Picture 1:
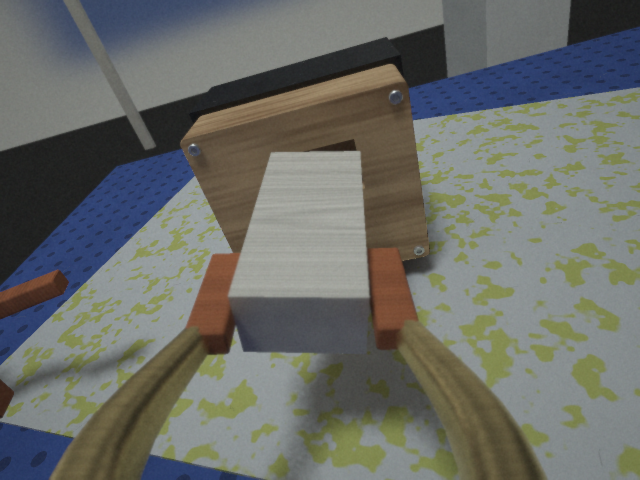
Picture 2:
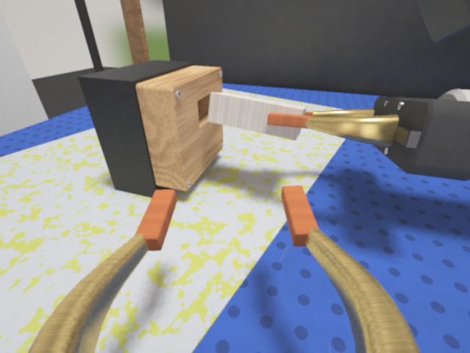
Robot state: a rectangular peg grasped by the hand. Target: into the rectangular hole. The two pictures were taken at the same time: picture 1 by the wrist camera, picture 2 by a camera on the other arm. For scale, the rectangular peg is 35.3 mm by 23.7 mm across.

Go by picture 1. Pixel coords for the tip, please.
(316, 177)

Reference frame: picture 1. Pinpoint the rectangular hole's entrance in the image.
(320, 174)

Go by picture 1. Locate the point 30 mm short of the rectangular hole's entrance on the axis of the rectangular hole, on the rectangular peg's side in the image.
(319, 209)

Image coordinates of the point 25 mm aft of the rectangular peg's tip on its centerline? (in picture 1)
(313, 213)

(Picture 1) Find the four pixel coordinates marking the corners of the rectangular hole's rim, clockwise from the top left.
(273, 159), (353, 138), (365, 188), (289, 205)

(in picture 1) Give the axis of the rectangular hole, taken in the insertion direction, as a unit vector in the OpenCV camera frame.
[0.01, -0.58, 0.81]

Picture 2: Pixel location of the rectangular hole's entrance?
(206, 109)

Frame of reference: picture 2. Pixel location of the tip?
(217, 106)

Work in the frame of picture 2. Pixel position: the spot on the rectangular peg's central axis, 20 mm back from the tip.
(238, 110)

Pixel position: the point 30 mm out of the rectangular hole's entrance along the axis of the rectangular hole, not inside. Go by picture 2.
(237, 112)

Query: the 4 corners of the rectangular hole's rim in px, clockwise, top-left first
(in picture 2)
(197, 101), (213, 91), (214, 116), (199, 128)

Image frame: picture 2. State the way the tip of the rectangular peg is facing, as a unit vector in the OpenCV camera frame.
[-0.93, -0.26, 0.25]

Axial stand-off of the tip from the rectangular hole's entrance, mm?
11 mm

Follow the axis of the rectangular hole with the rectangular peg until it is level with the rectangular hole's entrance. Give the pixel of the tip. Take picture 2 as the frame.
(206, 105)

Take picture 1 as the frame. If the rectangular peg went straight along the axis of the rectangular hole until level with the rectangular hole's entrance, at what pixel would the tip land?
(317, 166)

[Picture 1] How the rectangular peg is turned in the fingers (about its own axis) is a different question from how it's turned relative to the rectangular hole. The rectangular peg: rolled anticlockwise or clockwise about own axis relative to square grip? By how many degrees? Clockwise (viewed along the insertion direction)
0.2° anticlockwise

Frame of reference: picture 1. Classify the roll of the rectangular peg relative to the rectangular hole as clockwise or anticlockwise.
clockwise

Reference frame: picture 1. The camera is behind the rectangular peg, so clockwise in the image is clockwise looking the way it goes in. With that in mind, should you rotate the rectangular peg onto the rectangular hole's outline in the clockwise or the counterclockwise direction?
Rotate it in the counterclockwise direction.

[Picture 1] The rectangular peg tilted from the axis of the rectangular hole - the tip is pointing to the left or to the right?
right

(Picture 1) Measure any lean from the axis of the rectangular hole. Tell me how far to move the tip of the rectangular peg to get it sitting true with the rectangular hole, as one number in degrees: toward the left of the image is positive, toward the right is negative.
2.3°

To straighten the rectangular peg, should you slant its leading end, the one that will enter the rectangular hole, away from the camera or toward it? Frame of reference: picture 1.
away

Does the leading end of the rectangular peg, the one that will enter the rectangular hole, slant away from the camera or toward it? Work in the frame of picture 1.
toward

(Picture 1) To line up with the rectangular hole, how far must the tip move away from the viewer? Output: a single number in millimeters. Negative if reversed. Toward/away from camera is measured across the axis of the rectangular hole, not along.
4

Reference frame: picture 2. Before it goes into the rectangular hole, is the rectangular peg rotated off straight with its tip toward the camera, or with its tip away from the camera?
It's rotated with its tip away from the camera.

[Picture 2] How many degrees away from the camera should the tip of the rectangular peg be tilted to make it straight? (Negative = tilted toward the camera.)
-2.2°
